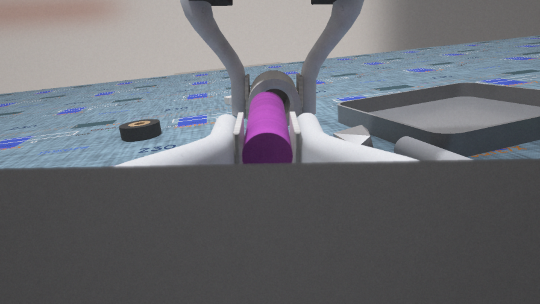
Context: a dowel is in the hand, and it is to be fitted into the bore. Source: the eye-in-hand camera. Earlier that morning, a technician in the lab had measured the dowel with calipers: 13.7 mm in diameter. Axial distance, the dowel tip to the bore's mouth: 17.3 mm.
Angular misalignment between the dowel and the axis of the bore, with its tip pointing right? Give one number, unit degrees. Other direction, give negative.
0
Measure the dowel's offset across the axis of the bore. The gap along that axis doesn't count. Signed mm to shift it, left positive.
-3.4 mm
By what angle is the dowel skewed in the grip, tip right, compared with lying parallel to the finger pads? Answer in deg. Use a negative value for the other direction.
0
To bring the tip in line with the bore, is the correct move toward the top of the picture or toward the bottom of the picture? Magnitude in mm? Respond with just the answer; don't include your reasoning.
2.9 mm down
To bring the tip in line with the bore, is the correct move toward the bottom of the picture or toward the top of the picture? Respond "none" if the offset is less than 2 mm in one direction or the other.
down
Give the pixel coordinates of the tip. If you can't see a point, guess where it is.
(267, 108)
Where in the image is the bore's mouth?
(274, 105)
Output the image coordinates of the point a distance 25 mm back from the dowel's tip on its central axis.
(267, 127)
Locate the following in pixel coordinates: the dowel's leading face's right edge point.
(284, 108)
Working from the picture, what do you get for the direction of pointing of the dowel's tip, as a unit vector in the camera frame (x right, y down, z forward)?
[-0.01, -0.36, 0.93]
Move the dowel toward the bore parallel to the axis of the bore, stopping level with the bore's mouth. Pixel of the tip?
(266, 98)
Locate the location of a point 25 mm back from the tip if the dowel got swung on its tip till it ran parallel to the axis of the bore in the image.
(267, 127)
